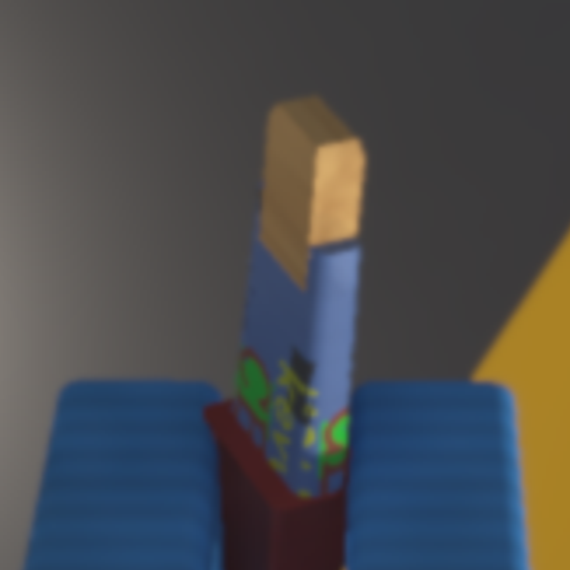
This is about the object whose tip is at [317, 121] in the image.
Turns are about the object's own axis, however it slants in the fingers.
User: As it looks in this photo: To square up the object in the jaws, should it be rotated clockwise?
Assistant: Yes
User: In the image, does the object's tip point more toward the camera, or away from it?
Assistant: Toward
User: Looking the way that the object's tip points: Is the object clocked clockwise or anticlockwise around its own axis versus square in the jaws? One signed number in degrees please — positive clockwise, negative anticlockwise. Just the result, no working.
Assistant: +29
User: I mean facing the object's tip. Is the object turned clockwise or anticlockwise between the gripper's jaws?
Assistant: Anticlockwise
